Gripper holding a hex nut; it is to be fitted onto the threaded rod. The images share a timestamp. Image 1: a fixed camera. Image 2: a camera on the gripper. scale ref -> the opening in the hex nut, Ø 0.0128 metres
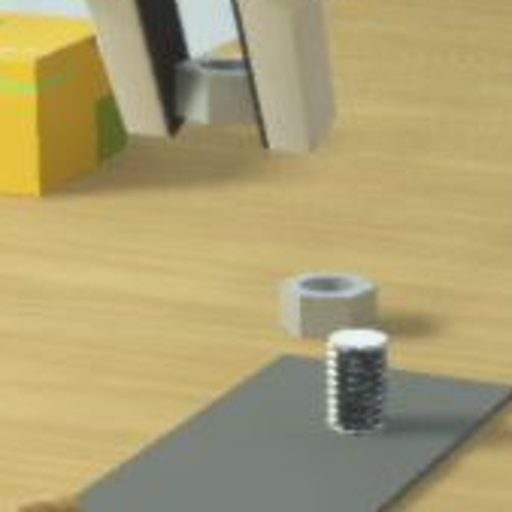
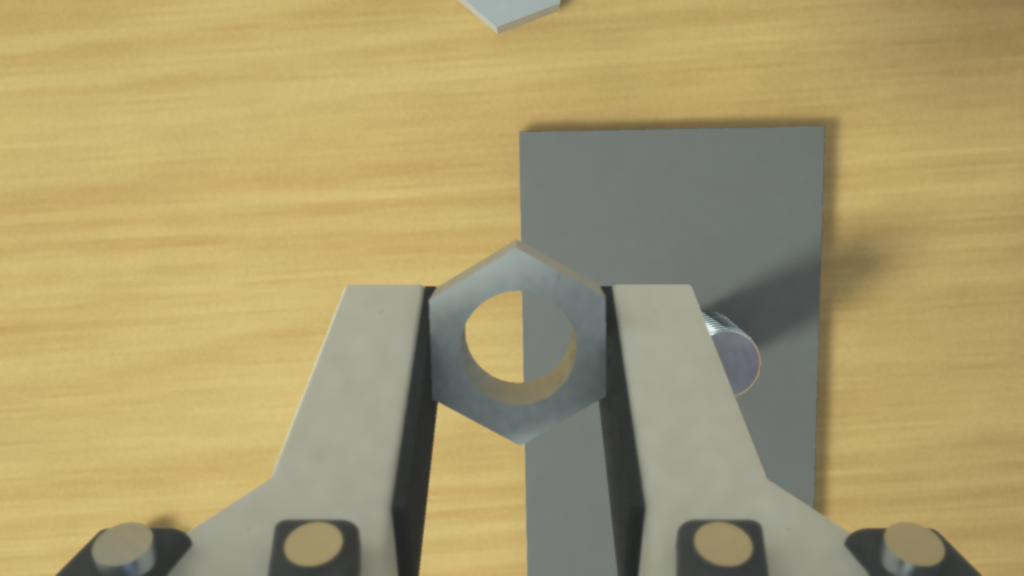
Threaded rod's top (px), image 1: (358, 337)
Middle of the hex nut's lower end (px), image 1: (231, 115)
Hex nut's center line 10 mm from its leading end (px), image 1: (231, 65)
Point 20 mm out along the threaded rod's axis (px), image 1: (359, 239)
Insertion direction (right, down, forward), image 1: [-0.03, 0.93, 0.36]
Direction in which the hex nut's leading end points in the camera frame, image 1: [-0.03, 0.93, 0.36]
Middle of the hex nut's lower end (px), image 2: (518, 330)
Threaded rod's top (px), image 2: (725, 364)
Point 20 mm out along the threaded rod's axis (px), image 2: (756, 396)
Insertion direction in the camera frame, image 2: [0.00, -0.15, 0.99]
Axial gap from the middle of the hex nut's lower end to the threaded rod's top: 38.4 mm
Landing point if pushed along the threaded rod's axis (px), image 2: (518, 285)
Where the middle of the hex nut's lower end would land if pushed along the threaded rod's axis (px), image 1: (232, 299)
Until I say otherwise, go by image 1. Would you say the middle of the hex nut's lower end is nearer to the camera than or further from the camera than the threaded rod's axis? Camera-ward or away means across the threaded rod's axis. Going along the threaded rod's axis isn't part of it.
Further
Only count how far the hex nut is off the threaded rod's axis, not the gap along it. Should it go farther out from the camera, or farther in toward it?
Farther in toward the camera, 25.8 mm.
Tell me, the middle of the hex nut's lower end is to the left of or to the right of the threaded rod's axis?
Left
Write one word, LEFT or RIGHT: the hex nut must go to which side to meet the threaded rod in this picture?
RIGHT
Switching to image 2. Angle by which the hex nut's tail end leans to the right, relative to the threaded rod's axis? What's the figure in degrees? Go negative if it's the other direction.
0
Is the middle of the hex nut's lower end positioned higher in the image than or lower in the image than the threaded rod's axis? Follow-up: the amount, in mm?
Higher, 12.9 mm
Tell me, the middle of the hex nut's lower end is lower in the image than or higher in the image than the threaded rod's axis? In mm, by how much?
Higher, 12.9 mm
